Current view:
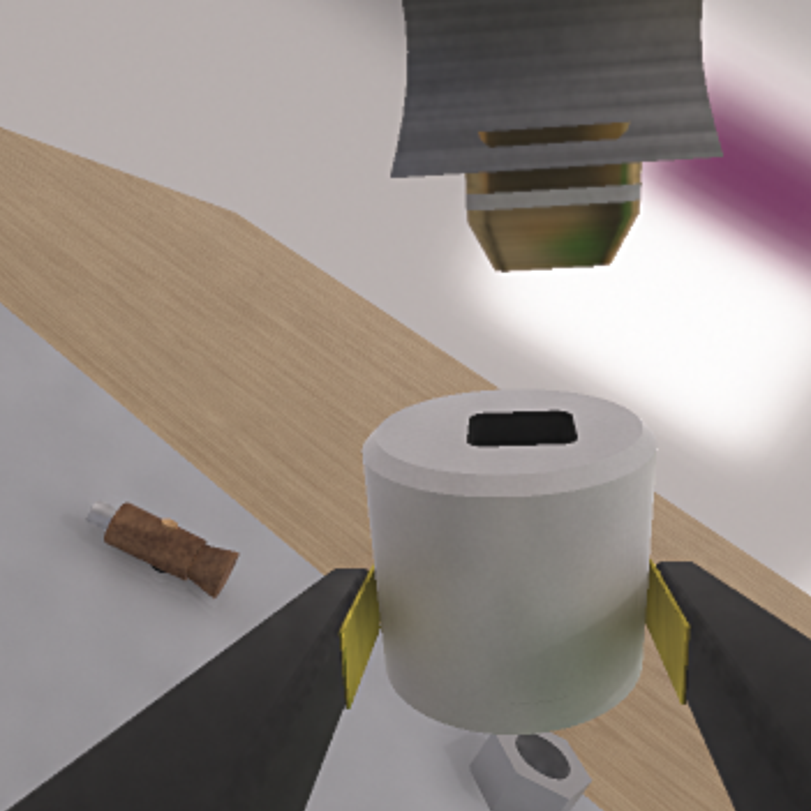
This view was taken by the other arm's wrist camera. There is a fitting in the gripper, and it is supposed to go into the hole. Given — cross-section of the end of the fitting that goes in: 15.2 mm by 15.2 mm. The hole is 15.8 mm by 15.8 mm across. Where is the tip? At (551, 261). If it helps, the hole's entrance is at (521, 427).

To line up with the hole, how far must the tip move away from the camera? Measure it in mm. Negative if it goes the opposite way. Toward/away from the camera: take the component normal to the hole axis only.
32
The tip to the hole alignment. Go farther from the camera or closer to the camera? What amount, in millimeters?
32 mm farther
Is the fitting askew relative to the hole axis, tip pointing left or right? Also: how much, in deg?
1° right
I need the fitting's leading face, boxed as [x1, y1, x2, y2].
[493, 251, 614, 272]
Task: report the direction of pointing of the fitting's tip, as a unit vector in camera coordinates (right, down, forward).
[0.06, 0.89, 0.46]
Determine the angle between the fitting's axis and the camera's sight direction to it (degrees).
83
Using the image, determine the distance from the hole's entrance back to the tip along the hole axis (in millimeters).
27
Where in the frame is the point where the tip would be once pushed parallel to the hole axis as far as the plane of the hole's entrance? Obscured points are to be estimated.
(550, 518)
